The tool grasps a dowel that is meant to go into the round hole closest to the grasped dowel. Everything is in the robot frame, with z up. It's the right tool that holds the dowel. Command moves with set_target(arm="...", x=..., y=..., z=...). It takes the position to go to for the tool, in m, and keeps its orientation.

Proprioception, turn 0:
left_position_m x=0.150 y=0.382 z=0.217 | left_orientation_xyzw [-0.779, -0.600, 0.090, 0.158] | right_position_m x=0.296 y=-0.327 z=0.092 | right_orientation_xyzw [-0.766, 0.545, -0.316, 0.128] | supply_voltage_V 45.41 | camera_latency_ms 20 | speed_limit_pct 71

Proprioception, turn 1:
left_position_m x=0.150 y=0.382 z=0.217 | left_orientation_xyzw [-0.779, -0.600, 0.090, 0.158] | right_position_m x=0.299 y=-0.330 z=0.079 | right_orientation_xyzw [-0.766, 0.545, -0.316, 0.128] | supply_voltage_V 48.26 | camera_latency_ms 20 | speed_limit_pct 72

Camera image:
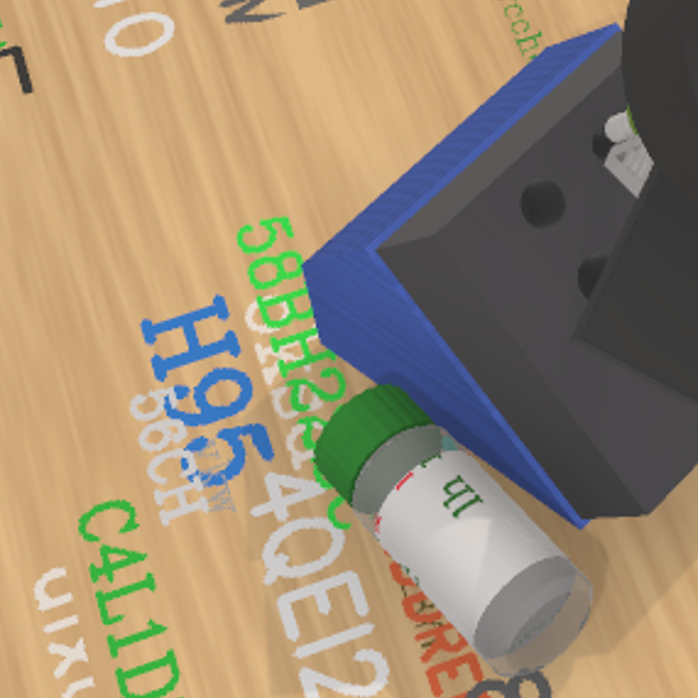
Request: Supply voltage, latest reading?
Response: 48.26 V
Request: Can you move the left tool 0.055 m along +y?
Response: set_target(arm="left", x=0.150, y=0.437, z=0.217)
